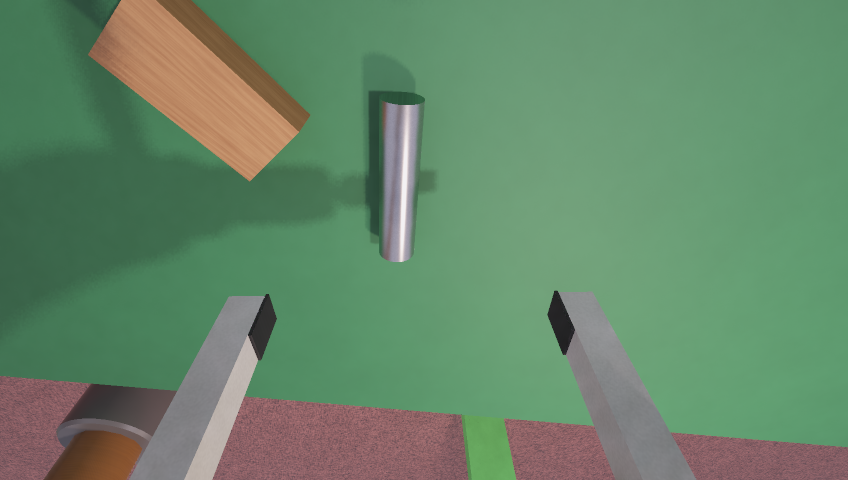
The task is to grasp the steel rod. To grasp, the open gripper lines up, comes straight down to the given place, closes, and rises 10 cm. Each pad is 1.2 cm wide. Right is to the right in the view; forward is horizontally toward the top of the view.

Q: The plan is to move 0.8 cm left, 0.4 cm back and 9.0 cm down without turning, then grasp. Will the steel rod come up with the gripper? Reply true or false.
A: false

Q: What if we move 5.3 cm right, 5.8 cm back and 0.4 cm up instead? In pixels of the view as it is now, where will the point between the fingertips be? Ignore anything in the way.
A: (535, 400)

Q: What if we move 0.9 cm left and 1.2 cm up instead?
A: (387, 332)
